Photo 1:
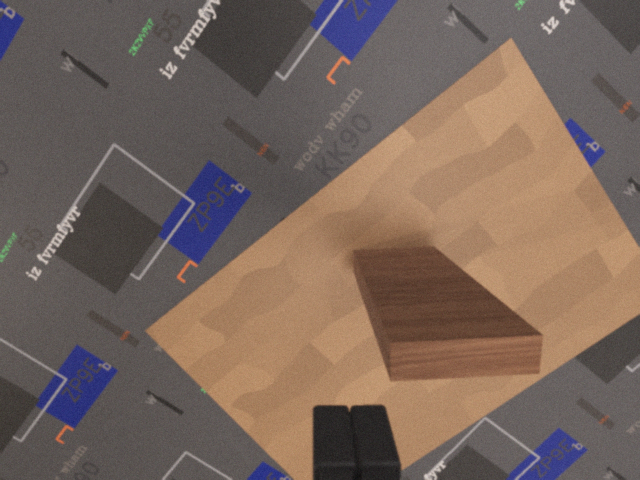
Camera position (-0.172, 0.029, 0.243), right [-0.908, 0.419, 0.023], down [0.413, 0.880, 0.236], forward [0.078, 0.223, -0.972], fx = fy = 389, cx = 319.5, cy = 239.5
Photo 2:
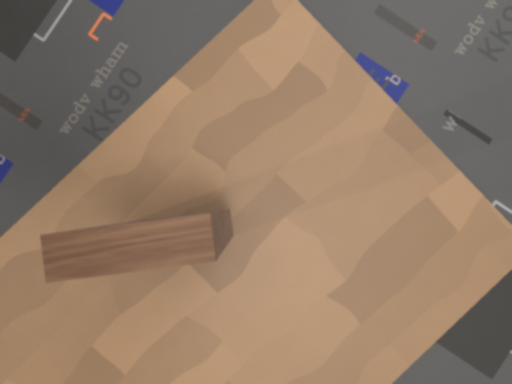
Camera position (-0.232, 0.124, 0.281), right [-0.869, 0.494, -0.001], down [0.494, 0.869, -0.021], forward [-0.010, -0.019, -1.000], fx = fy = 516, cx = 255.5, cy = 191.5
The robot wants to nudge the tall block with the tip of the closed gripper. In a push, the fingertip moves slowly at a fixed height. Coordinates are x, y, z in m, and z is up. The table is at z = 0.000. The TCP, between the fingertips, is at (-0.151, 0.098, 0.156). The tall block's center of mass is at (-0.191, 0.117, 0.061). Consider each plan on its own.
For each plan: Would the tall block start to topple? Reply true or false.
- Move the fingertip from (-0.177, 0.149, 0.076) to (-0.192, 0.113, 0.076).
true
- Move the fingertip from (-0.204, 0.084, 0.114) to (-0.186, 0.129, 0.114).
true
